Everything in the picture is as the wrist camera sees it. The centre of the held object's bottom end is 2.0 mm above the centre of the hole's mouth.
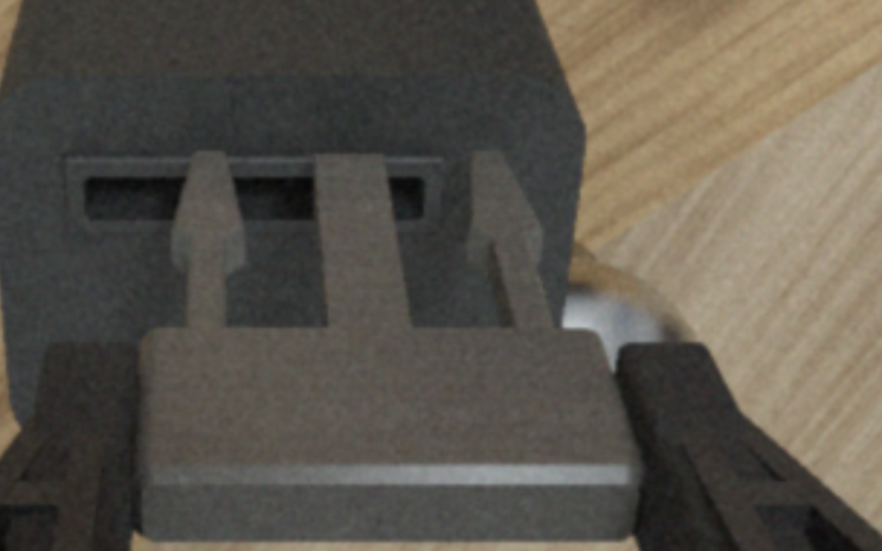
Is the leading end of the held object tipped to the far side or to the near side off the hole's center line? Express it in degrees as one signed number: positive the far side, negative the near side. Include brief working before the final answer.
If it were straight, the held object would be seen about 34° from end-on
It's seen about 34° from end-on
Its back end leans 34 - 34 = 0°
So: 0

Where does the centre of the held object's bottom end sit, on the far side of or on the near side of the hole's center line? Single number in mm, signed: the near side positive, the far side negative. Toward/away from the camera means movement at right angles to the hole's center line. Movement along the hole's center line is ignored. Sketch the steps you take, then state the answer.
Leading end at (347, 172), hole at (254, 198)
Gap along the axis ≈ 2.0 mm
Pushed straight in, it lands at (345, 161)
Its miss has a component of 30.9 px to the near side
Scale that way ≈ 7.62 px/mm
Offset = 30.9 / 7.62 = 4.1 mm
So: 4.1

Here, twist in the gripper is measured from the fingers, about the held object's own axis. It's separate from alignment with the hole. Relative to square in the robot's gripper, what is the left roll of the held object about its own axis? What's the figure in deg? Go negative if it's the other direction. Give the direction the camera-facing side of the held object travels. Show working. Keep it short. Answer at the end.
Across its leading end, its midline runs from (192, 172) to (501, 172)
Square in the fingers, that would run from (192, 172) to (501, 172)
So it's rolled about 0°
So: 0

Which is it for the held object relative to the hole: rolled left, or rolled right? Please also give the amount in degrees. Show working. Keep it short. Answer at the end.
Across its leading end, its midline runs from (192, 172) to (501, 172)
Matched to the hole, that would run from (192, 172) to (501, 172)
So it's rolled about 0°
So: 0°

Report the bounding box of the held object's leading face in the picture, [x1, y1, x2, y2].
[192, 151, 504, 192]

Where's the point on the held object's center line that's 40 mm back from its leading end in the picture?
(380, 443)

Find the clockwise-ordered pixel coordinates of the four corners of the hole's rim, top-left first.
(82, 176), (426, 176), (423, 220), (85, 220)

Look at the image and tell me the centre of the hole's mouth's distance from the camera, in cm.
16.3 cm

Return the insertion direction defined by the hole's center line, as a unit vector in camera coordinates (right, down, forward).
[0.00, -0.47, 0.88]

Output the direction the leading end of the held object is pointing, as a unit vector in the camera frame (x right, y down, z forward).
[0.00, -0.47, 0.88]

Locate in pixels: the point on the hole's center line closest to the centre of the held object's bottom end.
(254, 209)

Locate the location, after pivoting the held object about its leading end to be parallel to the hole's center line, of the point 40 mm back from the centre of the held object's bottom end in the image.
(380, 443)
